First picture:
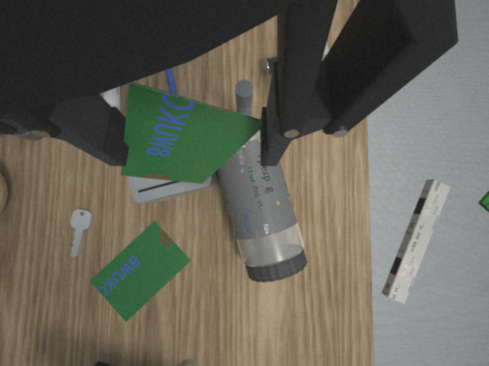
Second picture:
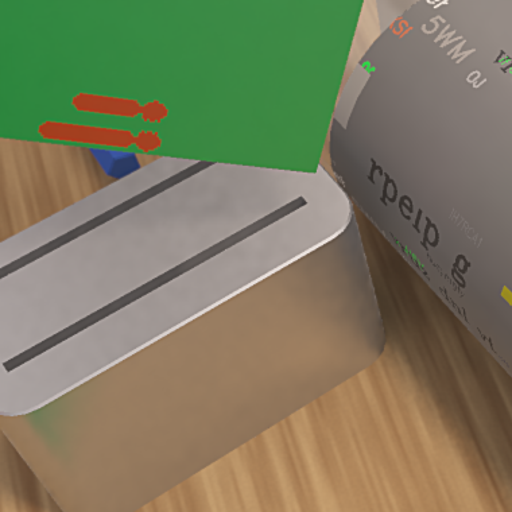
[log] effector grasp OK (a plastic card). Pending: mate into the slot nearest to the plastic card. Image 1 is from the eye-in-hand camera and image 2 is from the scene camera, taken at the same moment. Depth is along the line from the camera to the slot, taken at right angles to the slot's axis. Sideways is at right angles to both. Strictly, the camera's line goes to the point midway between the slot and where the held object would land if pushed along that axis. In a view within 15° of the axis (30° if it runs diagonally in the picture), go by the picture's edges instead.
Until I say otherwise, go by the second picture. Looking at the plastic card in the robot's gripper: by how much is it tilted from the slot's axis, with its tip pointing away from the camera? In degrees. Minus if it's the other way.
-15

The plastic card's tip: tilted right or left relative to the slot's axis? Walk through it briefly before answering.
Tip at [144, 153]
20 mm back along its center line: [170, 28]
If it were straight, that would be at [101, 56]
The difference has a component of 75.6 px right
At about 7.31 px/mm, that's 75.6 / 7.31 = 10.3 mm
Its rear end leans asin(10.3 / 20) = 31° that way, so its tip points left
So: Left

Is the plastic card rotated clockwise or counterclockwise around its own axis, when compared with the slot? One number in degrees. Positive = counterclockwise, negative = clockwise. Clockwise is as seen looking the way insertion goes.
-15

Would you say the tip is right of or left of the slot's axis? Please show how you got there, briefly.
Tip at [144, 153], slot at [160, 280]
Gap along the axis ≈ 27.8 mm
Pushed straight in, it lands at [192, 265]
Its miss has a component of 35.3 px right
Scale that way ≈ 6.23 px/mm
Offset = 35.3 / 6.23 = 5.7 mm
So: Right
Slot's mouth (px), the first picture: [170, 183]
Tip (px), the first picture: [164, 179]
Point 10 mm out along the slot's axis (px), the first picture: [166, 182]
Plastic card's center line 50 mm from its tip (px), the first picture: [184, 147]
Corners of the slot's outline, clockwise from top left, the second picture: [3, 362], [300, 196], [306, 204], [9, 371]
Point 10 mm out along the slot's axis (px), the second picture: [143, 243]
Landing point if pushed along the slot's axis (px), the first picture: [177, 181]

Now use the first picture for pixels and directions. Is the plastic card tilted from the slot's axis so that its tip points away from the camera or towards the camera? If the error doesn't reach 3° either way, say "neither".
Away
